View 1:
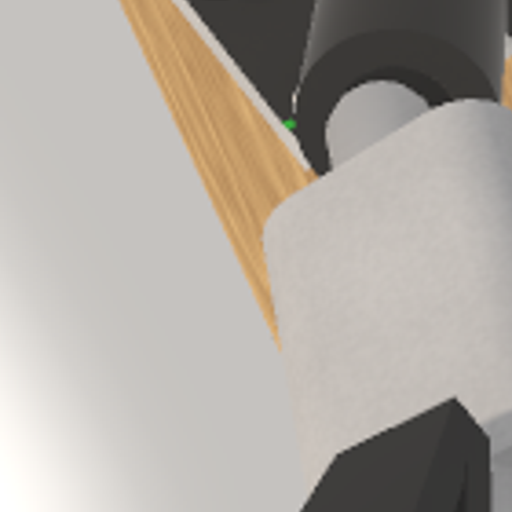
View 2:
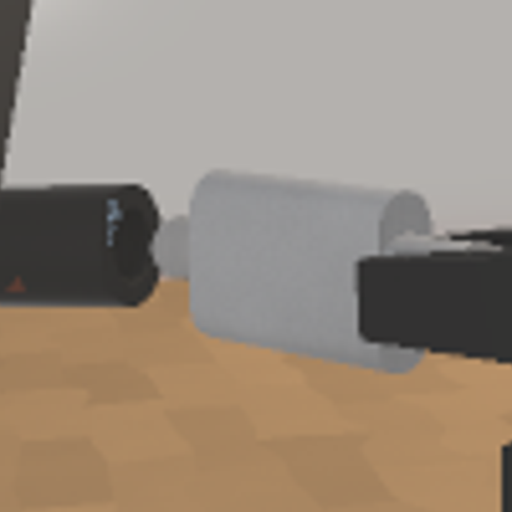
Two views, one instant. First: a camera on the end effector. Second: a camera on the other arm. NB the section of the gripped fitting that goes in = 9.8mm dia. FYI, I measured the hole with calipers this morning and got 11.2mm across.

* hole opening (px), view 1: (397, 123)
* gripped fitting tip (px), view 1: (376, 116)
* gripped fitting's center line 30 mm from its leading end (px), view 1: (434, 359)
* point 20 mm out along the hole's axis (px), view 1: (382, 240)
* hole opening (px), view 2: (133, 245)
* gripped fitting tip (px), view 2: (170, 245)
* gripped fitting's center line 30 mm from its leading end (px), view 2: (313, 268)
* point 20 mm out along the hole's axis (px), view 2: (247, 244)
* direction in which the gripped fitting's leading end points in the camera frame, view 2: [-0.73, -0.04, 0.68]
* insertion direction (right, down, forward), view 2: [-0.89, 0.05, 0.45]
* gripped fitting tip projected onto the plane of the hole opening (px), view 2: (145, 245)
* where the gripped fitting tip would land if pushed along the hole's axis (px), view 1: (380, 91)

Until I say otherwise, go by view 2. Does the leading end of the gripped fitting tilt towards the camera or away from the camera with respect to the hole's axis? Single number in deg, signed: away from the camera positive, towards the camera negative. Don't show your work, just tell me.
16

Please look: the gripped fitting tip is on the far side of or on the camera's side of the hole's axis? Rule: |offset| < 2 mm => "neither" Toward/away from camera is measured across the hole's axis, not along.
far side

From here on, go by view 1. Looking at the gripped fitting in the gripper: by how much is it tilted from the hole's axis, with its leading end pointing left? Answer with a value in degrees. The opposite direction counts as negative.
14

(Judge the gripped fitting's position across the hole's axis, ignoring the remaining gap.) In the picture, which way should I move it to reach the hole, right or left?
right

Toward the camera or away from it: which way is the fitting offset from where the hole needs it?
Toward

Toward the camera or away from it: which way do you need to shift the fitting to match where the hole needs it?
Away
